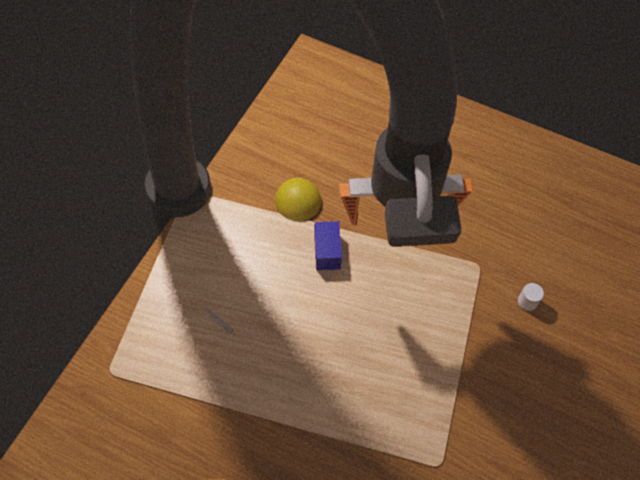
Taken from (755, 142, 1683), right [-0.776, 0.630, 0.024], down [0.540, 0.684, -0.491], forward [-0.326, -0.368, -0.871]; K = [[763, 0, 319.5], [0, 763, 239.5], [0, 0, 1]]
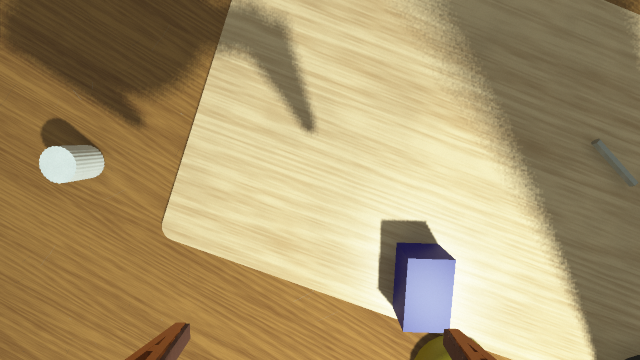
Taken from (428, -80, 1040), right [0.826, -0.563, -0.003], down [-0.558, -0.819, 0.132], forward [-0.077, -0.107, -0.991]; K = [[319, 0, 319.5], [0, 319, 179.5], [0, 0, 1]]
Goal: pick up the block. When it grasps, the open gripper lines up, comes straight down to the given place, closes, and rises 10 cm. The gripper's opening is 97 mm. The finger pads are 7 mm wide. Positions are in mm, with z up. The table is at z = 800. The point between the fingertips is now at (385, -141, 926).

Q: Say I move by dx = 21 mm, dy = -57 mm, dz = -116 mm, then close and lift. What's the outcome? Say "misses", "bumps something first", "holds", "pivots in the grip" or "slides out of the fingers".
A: holds
